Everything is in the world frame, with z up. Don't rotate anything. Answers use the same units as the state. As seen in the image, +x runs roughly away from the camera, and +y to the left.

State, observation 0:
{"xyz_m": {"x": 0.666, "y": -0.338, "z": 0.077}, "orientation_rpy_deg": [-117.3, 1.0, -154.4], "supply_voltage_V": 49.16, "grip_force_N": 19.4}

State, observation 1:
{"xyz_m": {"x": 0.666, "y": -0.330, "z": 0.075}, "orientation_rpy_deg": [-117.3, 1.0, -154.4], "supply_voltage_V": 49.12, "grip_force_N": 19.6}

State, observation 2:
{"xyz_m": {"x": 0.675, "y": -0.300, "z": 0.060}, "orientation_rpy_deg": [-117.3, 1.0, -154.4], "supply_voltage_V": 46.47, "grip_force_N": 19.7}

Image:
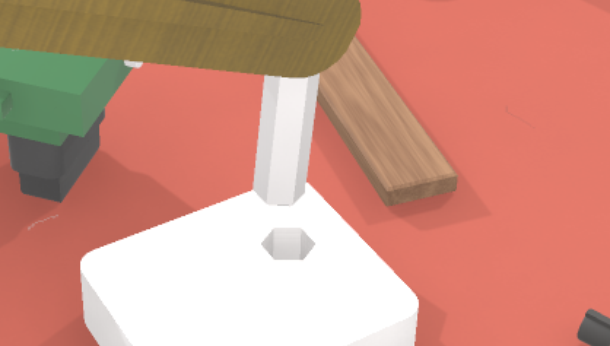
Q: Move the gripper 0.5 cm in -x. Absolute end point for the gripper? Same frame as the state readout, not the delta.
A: {"x": 0.670, "y": -0.300, "z": 0.060}
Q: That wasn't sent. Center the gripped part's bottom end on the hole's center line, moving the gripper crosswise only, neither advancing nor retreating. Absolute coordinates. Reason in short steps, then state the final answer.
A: Now at {"x": 0.675, "y": -0.300, "z": 0.060}
Move by {"x": -0.005, "y": -0.002, "z": 0.000}
x: 0.675 - 0.005 = 0.670
y: -0.300 - 0.002 = -0.302
z: 0.060 + 0.000 = 0.060
So: {"x": 0.670, "y": -0.302, "z": 0.060}
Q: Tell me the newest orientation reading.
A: [-117.3, 1.0, -154.4]
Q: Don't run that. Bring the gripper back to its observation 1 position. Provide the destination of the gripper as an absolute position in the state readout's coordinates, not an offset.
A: {"x": 0.666, "y": -0.330, "z": 0.075}
